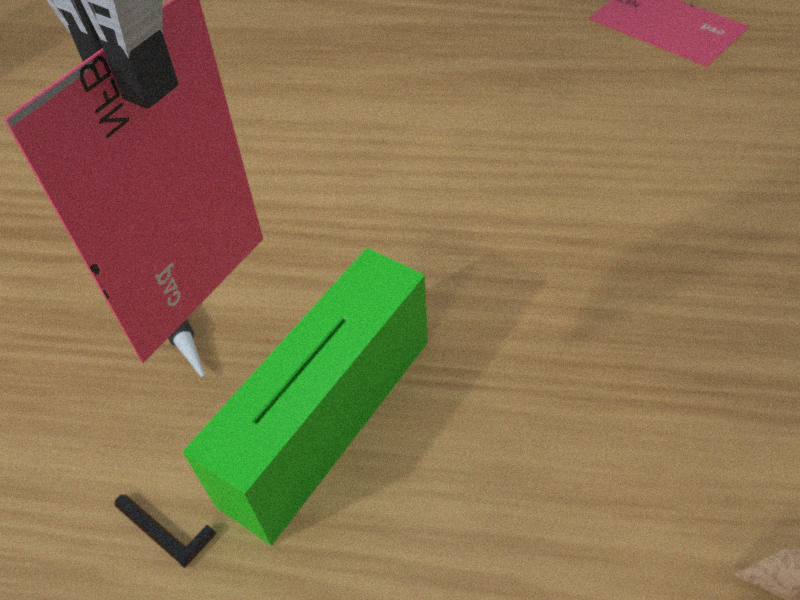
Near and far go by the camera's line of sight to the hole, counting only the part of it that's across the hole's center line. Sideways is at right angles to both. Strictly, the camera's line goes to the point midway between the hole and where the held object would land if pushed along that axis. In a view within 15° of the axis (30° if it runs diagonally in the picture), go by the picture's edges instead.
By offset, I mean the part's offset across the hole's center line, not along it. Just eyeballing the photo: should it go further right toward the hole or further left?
It should go further right.
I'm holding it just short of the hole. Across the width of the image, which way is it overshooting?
To the left.
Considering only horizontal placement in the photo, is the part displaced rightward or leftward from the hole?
It's displaced leftward.
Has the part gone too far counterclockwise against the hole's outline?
Yes
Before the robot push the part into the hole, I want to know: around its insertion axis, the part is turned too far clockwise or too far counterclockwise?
Too far counterclockwise
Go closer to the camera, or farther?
Farther.
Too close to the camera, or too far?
Too close.
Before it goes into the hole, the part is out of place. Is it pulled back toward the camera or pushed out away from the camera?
Pulled back
